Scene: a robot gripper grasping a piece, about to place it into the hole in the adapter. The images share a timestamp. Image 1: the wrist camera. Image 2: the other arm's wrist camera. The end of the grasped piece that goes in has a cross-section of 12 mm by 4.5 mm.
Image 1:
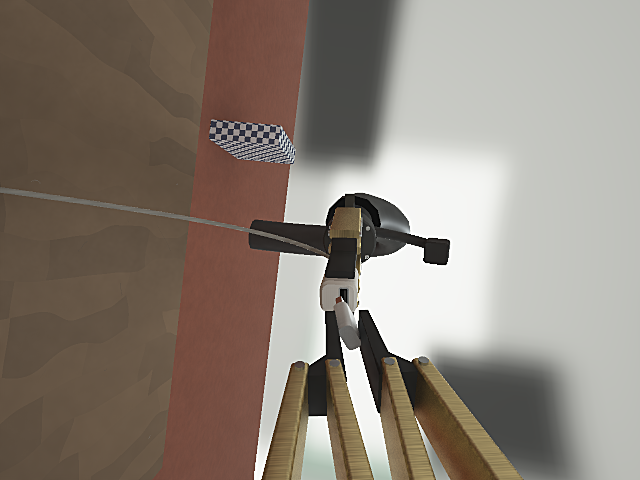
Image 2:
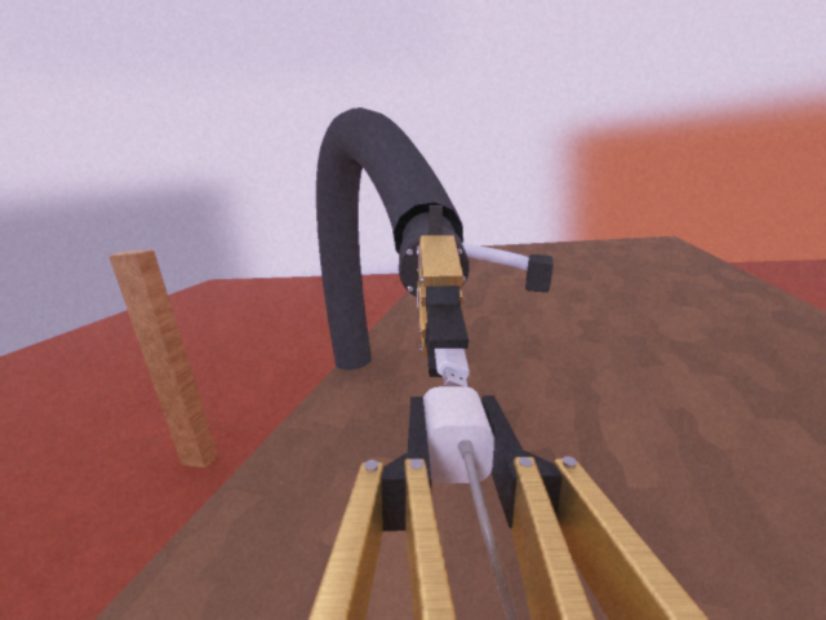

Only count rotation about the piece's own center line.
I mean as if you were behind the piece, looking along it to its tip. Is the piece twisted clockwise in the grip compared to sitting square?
No
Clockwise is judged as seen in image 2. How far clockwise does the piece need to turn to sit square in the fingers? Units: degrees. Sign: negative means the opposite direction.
-28
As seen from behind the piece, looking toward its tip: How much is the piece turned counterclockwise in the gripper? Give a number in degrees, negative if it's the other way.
+28
